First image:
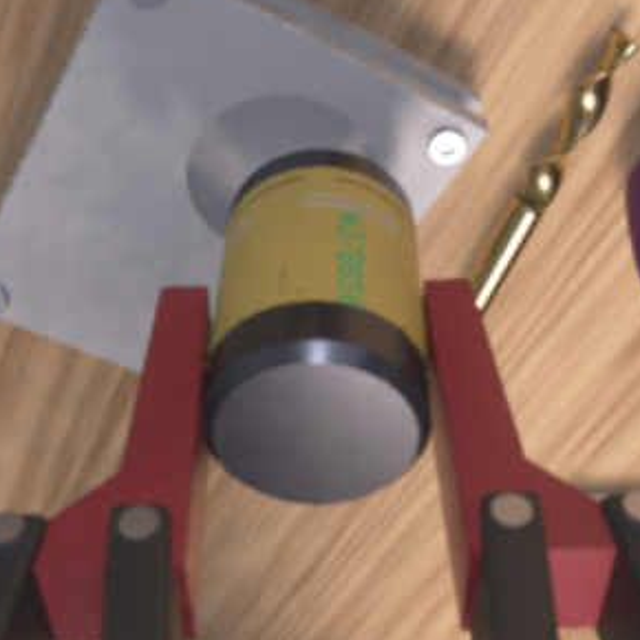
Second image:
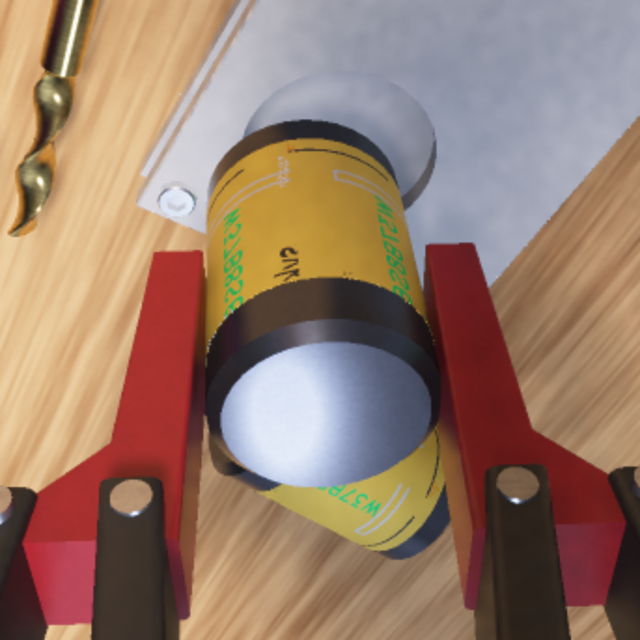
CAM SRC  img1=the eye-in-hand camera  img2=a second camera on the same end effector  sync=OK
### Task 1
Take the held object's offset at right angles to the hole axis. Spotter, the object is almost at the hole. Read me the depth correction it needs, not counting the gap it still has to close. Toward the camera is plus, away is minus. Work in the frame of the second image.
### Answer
-1 mm
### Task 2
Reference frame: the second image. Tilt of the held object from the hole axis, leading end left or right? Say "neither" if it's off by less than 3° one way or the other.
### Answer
neither
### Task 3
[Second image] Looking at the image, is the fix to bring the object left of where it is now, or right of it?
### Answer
The fix is to bring it right.
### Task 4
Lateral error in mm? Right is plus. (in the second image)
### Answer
-7 mm
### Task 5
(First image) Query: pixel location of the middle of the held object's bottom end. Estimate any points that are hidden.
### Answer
[321, 221]
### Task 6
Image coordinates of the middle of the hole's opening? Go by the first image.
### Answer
[283, 180]
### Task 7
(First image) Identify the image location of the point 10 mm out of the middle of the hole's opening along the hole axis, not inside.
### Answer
[282, 212]
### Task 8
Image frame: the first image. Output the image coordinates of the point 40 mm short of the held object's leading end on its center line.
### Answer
[317, 386]
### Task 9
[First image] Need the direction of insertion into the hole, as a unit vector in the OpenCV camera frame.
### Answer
[-0.02, -0.63, 0.78]
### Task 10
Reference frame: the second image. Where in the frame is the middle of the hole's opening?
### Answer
[338, 157]
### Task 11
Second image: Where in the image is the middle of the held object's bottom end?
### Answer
[302, 194]
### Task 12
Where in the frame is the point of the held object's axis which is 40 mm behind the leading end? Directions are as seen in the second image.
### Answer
[320, 365]
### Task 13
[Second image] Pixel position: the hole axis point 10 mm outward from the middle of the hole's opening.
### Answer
[342, 190]
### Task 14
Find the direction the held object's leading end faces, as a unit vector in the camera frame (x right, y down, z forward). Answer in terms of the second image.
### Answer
[-0.08, -0.63, 0.78]
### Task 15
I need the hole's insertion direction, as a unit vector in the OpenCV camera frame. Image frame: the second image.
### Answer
[-0.05, -0.63, 0.78]
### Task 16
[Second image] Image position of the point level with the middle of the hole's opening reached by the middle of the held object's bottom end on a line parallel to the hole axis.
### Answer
[300, 154]
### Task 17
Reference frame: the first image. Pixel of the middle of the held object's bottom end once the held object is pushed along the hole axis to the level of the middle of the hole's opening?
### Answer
[320, 183]
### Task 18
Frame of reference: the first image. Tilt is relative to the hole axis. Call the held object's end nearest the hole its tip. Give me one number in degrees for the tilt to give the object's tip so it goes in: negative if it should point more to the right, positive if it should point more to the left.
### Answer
+2°
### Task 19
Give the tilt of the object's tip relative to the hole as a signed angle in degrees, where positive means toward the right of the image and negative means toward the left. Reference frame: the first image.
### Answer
+2°
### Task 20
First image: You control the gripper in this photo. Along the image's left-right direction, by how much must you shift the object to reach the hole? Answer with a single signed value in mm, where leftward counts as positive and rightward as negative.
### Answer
+7 mm
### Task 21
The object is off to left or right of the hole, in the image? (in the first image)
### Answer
Right
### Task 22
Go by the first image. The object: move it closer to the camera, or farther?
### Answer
Closer
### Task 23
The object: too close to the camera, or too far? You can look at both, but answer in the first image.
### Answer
Too far
